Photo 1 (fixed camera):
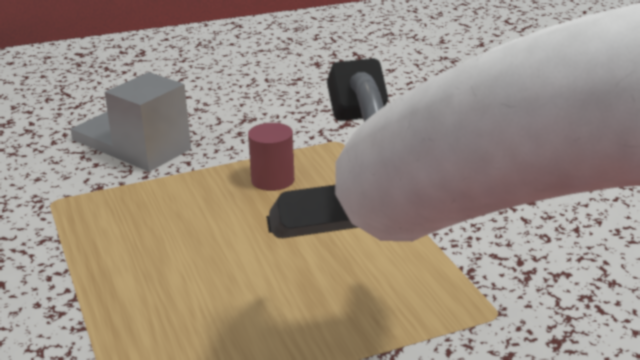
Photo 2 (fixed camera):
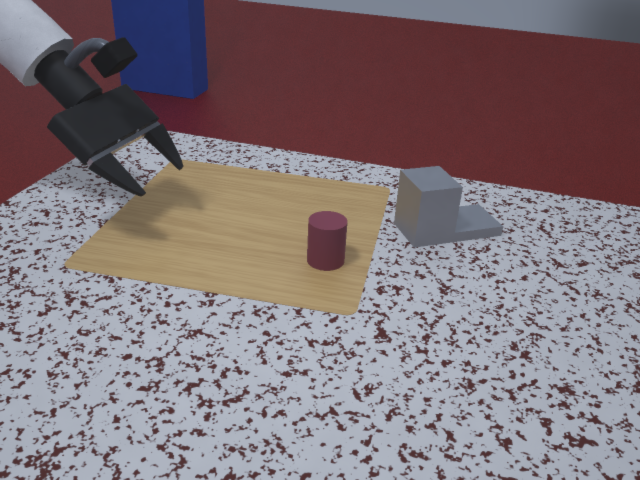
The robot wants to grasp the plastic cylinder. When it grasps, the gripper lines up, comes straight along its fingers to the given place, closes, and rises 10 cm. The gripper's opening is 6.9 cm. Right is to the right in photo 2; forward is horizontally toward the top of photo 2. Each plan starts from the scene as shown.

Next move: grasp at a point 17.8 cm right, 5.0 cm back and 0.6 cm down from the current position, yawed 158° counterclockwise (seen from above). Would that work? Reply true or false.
false

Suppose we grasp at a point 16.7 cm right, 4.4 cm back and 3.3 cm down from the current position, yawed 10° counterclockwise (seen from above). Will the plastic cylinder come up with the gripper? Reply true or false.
false

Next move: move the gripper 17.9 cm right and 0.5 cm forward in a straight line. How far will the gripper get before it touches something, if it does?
All the way

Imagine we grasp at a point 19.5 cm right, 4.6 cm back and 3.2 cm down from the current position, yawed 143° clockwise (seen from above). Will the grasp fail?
No

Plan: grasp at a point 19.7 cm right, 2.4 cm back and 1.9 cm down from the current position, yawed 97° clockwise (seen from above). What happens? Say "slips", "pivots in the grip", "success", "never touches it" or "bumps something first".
never touches it

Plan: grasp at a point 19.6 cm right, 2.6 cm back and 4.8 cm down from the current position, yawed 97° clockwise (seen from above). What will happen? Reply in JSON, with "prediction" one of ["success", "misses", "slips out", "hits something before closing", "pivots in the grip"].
{"prediction": "hits something before closing"}

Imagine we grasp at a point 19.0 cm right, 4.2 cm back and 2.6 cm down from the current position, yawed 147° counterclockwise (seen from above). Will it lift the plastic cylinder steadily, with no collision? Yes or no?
Yes

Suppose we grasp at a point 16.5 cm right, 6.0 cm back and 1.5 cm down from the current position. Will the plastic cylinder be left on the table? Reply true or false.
true

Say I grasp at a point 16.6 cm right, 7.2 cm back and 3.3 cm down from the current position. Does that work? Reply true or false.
false

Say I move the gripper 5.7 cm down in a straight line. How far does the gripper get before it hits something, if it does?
All the way

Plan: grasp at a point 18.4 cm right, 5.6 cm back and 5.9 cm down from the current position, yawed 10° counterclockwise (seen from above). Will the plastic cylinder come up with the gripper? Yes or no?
Yes

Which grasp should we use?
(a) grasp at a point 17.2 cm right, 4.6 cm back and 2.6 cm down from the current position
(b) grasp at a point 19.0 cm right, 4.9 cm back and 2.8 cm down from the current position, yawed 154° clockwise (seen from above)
(b)

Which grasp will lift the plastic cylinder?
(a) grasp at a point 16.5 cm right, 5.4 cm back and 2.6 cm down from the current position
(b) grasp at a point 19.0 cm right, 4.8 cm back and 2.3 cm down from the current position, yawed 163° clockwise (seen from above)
(b)
